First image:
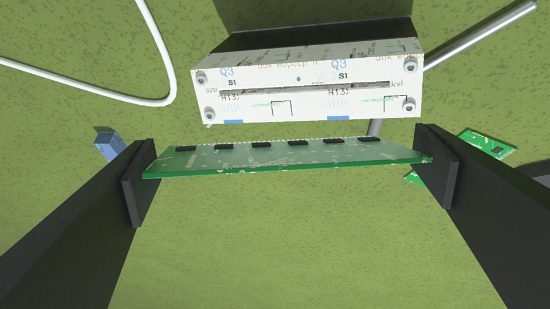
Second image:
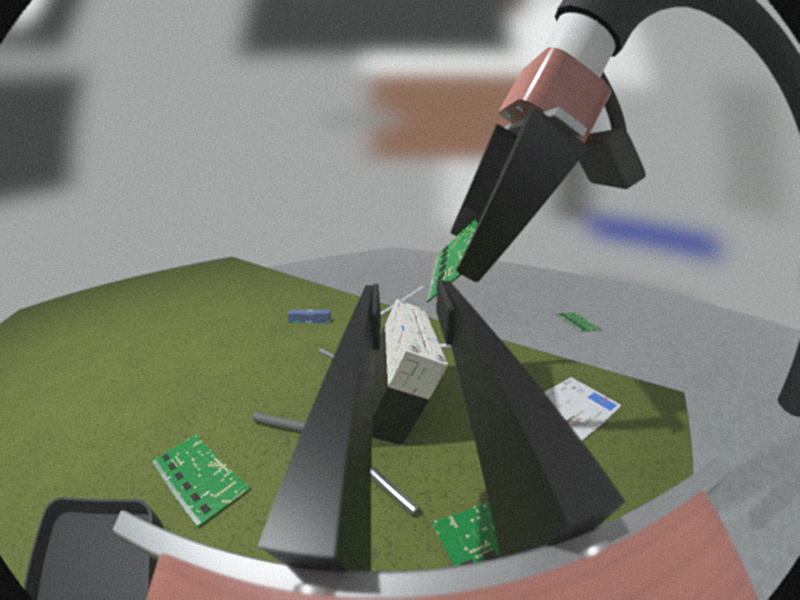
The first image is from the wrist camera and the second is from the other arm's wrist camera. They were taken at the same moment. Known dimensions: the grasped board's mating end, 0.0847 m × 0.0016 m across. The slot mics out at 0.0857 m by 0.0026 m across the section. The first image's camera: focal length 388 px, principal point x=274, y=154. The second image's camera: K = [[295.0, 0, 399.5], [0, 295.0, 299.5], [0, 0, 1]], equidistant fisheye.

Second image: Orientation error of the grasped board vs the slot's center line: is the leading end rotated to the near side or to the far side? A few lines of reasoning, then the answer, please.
If it were straight, the grasped board would be seen about 83° from end-on
It's seen about 68° from end-on
Its tail end leans 83 - 68 = 15° to the near side, so its leading end points to the far side
=> far side
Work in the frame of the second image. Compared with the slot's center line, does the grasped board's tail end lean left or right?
right
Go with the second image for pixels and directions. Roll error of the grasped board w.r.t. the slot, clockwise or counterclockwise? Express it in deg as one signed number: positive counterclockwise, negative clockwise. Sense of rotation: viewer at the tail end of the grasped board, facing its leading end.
-5
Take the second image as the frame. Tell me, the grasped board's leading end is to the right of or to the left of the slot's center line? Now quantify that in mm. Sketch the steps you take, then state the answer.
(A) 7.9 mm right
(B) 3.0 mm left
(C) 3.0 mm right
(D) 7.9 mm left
Leading end at x=432, y=275, slot at x=419, y=326
Gap along the axis ≈ 42.8 mm
Pushed straight in, it lands at x=411, y=321
Its miss has a component of 9.4 px left
Scale that way ≈ 1.19 px/mm
Offset = 9.4 / 1.19 = 7.9 mm
=> D
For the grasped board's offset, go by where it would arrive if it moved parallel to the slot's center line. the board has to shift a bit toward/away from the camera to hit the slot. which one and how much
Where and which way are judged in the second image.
toward, 2.9 mm
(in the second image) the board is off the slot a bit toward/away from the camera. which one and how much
away, 2.9 mm
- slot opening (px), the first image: x=299, y=88
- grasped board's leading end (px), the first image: x=274, y=142
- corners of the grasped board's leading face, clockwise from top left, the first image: x=174, y=145, x=368, y=135, x=368, y=139, x=174, y=149
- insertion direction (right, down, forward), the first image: [0.20, -0.50, 0.84]
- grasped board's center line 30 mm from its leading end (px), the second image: x=459, y=251
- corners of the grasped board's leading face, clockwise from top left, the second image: x=436, y=255, x=437, y=257, x=428, y=301, x=426, y=300
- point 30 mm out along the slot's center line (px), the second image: x=434, y=294
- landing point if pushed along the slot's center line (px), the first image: x=291, y=102
